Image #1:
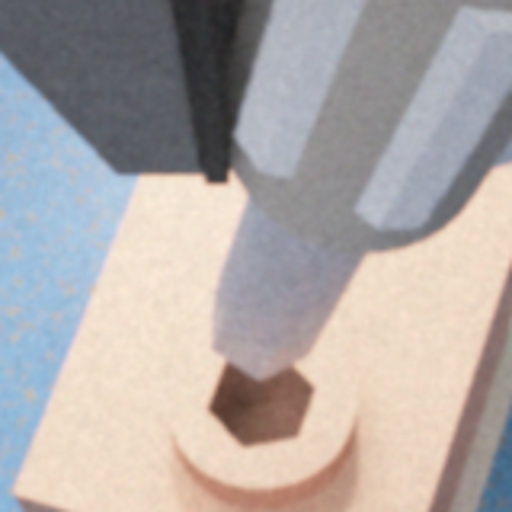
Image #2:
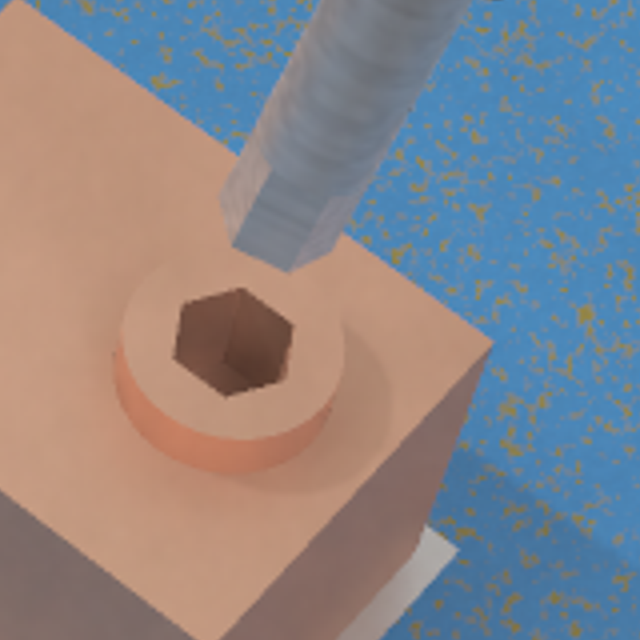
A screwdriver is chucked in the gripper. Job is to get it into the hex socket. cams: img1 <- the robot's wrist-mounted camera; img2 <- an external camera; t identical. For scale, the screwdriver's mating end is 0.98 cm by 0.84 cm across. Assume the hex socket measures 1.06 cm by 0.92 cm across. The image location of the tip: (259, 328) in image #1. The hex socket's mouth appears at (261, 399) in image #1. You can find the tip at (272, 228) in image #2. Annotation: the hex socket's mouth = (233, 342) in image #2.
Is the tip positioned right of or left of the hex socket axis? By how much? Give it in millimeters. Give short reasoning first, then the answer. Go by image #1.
Tip at (259, 328), hex socket at (261, 399)
Gap along the axis ≈ 16.3 mm
Pushed straight in, it lands at (267, 404)
Its miss has a component of 5.7 px right
Scale that way ≈ 10.58 px/mm
Offset = 5.7 / 10.58 = 0.5 mm
Final answer: right, 0.5 mm
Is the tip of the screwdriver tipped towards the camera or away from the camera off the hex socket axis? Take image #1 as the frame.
away
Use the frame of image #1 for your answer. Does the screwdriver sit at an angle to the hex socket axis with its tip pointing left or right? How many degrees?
left, 10 degrees
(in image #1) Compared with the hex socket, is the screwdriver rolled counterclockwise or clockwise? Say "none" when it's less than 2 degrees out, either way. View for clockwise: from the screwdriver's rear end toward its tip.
counterclockwise
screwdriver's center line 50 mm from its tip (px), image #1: (377, 75)
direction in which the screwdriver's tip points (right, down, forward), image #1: [-0.19, 0.16, 0.97]
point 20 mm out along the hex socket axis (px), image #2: (270, 206)
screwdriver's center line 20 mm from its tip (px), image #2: (363, 59)
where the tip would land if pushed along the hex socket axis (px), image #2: (242, 338)
